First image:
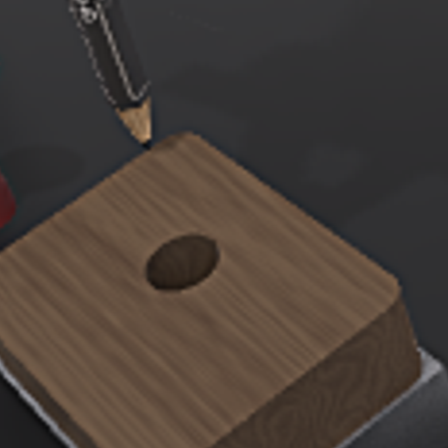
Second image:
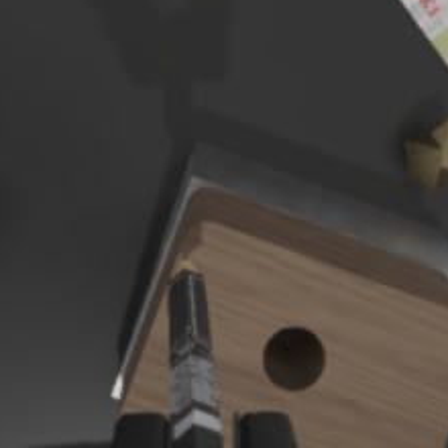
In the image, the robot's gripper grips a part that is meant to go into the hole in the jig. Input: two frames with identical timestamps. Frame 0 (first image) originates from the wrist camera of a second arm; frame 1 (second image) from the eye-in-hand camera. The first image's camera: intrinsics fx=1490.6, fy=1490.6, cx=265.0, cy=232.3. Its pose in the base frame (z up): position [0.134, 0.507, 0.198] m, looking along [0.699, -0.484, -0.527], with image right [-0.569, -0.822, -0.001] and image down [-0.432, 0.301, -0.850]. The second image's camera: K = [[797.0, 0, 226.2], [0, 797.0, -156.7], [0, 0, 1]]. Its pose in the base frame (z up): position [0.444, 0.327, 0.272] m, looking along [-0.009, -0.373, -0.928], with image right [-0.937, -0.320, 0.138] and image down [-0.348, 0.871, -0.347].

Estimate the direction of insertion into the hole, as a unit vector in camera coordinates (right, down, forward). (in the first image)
[0.28, 0.70, 0.66]
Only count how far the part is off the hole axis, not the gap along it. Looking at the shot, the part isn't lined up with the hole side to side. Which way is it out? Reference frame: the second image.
Left
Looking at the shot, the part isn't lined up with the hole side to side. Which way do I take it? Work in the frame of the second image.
Right
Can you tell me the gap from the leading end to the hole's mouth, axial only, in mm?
1.4
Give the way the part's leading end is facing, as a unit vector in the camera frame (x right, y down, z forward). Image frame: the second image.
[-0.08, 0.05, 1.00]
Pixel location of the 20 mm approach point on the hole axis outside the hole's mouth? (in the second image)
(302,406)
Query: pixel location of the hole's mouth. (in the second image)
(294,358)
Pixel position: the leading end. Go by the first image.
(148,149)
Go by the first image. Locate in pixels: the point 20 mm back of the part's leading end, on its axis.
(125,87)
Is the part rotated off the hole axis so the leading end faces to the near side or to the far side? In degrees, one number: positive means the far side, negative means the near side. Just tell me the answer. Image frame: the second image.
0.6
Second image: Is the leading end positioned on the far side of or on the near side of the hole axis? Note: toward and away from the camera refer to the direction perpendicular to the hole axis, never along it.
Near side
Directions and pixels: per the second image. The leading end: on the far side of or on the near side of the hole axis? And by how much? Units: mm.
30.7 mm to the near side
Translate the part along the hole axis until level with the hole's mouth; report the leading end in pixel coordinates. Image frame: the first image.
(150,154)
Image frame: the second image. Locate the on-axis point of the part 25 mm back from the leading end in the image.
(188,305)
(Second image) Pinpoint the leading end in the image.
(185,258)
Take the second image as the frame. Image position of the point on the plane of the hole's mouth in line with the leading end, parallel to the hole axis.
(185,256)
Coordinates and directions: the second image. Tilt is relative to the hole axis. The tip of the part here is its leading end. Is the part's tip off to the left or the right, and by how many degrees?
The left, 3.6°
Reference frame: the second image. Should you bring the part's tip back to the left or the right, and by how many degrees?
The right, 3.6°
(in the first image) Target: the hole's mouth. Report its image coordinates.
(182,262)
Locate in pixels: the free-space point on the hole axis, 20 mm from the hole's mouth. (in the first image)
(152,198)
